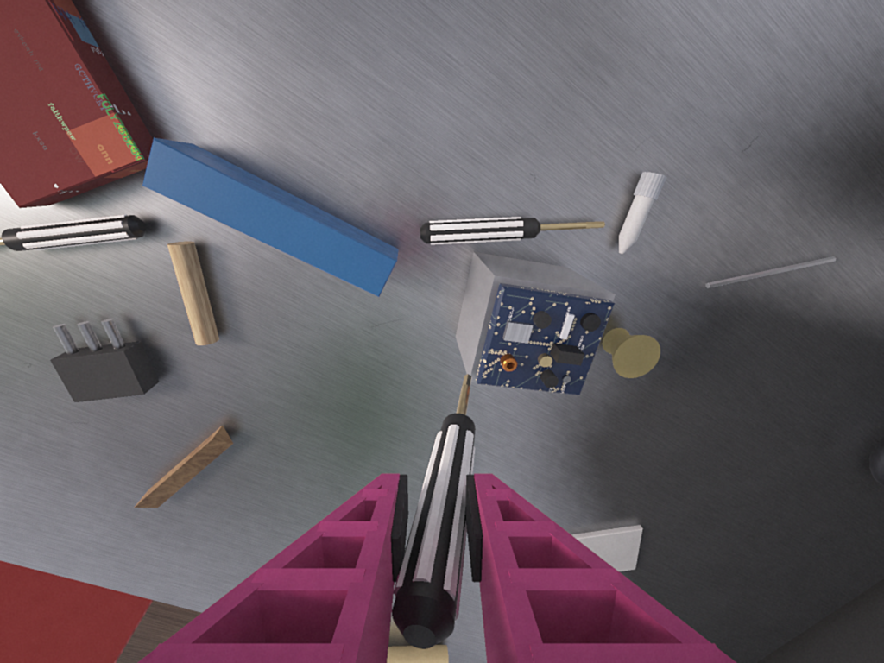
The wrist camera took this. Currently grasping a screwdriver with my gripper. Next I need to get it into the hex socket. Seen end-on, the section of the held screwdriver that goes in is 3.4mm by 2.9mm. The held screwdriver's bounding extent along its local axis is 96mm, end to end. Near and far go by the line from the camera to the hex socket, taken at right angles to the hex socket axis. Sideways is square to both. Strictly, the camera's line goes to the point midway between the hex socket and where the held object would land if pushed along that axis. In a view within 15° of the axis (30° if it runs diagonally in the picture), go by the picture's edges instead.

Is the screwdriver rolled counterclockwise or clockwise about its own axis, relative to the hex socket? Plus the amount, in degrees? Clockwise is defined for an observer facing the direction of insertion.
Unclear from this view: probably between 0° and 34° counterclockwise. I'd look again from closer, or from another side.
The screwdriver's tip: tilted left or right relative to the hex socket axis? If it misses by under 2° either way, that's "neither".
Right
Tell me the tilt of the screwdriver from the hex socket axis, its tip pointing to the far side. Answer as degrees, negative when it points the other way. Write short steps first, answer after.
Tip at (468, 377)
50 mm back along its center line: (453, 453)
If it were straight, that would be at (496, 469)
The difference has a component of 25.5 px to the near side
At about 2.79 px/mm, that's 25.5 / 2.79 = 9.1 mm
Its rear end leans asin(9.1 / 50) = 10° that way, so its tip points to the far side
Answer: +10
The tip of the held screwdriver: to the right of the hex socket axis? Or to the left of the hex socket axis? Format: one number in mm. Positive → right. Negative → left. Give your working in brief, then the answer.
Tip at (468, 377), hex socket at (510, 365)
Gap along the axis ≈ 4.1 mm
Pushed straight in, it lands at (466, 372)
Its miss has a component of 43.1 px left
Scale that way ≈ 2.39 px/mm
Offset = 43.1 / 2.39 = 18.0 mm
Answer: -18.0
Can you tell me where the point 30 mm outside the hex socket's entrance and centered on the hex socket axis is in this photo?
(533, 408)
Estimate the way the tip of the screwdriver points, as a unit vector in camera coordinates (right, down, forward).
[0.16, -0.29, 0.94]
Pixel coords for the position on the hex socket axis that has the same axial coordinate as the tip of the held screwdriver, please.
(513, 370)
